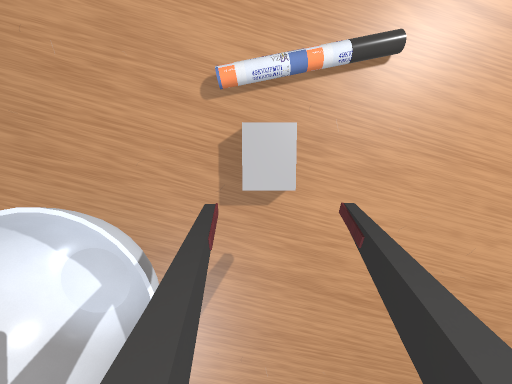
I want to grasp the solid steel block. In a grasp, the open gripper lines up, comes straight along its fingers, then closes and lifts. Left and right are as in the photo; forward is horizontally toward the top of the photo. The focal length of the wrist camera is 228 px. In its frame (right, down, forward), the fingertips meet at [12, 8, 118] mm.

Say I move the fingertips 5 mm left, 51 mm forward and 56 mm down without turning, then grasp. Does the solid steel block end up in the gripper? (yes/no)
yes

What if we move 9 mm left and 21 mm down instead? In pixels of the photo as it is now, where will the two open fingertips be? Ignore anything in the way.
[208, 201] and [312, 201]

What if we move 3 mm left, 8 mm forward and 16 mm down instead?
[216, 189] and [324, 189]

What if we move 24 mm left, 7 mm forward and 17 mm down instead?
[181, 190] and [289, 190]

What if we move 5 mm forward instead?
[218, 199] and [340, 198]

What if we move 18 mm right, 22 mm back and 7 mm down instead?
[252, 245] and [364, 243]

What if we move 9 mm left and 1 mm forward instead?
[200, 205] and [322, 205]

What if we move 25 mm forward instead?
[217, 158] and [341, 158]

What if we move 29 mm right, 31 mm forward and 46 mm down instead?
[267, 151] and [356, 151]
